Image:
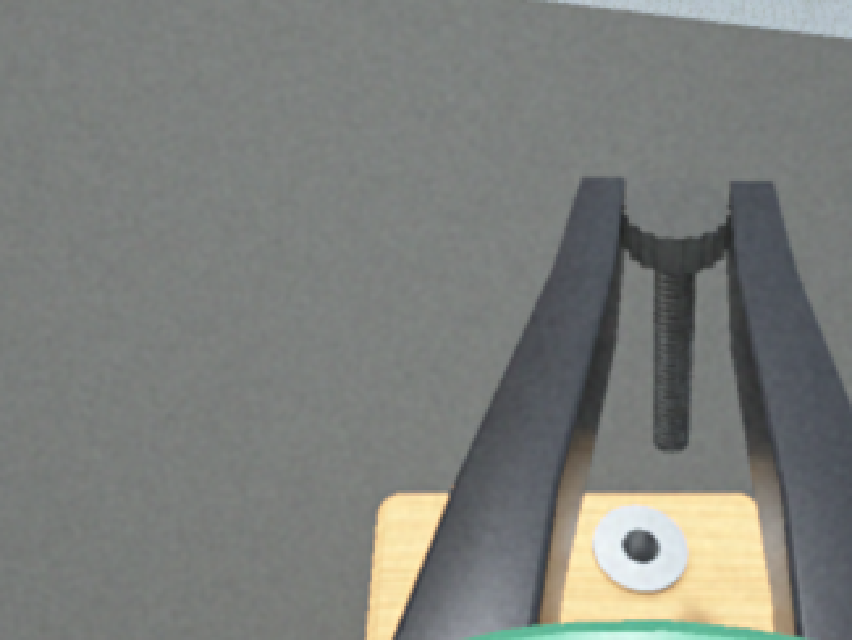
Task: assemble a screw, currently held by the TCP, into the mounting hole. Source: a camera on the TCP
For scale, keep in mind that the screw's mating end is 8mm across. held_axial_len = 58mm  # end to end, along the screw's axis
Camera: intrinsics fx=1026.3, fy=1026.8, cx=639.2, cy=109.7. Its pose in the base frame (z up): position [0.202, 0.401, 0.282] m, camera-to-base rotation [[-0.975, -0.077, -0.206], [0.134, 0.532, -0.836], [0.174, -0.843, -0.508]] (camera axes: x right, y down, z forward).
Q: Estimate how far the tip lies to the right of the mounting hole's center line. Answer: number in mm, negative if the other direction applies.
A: +0.1
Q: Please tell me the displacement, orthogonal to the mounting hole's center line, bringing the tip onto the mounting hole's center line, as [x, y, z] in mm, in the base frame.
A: [0.0, -0.2, 0.0]
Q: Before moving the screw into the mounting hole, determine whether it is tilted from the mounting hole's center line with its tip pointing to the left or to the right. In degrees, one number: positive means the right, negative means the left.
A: +10
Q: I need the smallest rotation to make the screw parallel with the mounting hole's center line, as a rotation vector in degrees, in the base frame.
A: [-3, -10, 0]
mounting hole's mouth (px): (641, 546)
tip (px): (671, 439)
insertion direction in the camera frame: [-0.17, 0.84, 0.51]
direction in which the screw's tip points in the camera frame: [0.00, 0.87, 0.49]
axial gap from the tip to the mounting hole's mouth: 35.0 mm
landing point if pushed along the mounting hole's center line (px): (641, 546)
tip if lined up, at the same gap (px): (670, 438)
